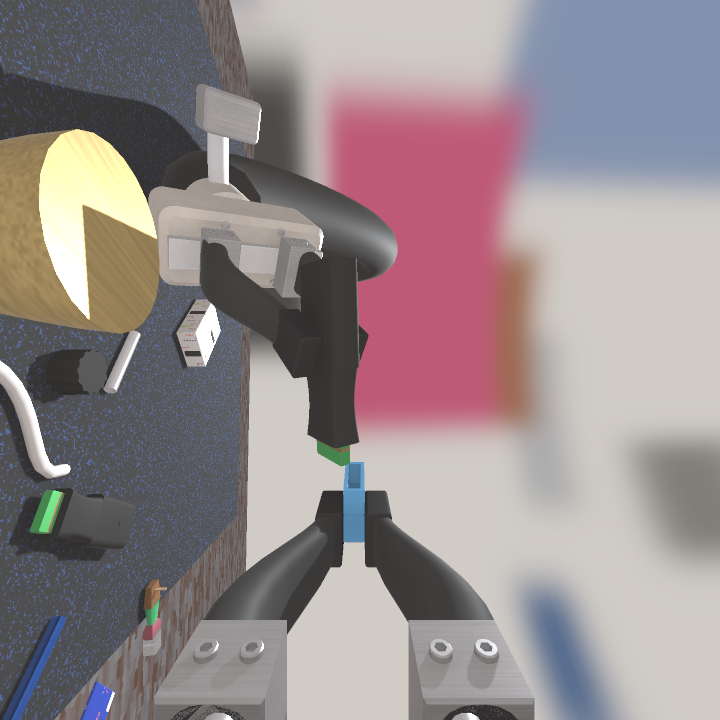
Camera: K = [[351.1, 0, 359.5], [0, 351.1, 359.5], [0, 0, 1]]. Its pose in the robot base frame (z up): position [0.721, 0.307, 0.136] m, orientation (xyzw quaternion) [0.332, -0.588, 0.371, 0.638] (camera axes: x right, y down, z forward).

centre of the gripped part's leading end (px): (333, 458)
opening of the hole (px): (354, 475)
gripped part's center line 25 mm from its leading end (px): (331, 404)
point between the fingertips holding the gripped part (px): (332, 356)
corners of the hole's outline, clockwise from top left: (349, 463), (360, 463), (360, 488), (347, 488)
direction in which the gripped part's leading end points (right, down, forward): [0.02, 0.99, 0.10]
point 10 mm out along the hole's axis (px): (354, 453)
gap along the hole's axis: 5.2 mm
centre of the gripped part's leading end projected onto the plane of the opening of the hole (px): (333, 468)
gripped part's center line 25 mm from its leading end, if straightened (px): (332, 405)
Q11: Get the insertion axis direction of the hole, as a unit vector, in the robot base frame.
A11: [-0.93, 0.36, 0.00]
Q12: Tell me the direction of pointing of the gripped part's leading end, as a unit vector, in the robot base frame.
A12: [-0.91, 0.42, 0.02]
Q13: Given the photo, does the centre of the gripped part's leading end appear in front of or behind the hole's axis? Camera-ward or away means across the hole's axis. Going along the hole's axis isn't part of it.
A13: behind
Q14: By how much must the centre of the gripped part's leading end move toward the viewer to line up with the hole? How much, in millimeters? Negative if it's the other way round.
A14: 6.4
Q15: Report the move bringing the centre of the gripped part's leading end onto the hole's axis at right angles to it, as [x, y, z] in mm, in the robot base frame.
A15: [2.4, 6.3, 9.3]
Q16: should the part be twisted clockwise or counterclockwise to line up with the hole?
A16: clockwise
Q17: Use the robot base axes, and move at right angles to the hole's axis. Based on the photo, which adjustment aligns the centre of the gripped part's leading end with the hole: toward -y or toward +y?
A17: +y
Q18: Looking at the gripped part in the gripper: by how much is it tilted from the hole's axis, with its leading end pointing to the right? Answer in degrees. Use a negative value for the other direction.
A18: 1
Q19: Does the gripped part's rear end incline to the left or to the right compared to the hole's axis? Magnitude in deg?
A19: left, 1 degree
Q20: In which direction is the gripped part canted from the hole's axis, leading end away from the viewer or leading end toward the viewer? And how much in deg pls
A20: toward, 4 degrees
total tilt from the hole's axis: 4 degrees
